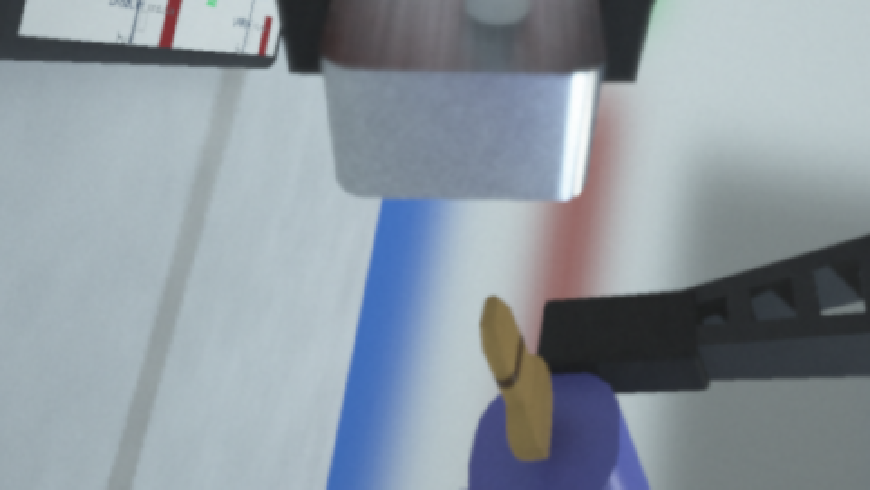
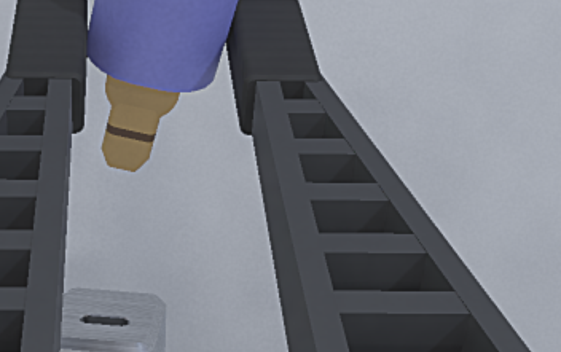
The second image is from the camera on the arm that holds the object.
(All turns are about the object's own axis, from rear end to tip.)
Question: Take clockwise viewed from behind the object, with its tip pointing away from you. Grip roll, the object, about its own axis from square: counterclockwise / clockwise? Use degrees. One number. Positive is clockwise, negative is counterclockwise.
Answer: 6
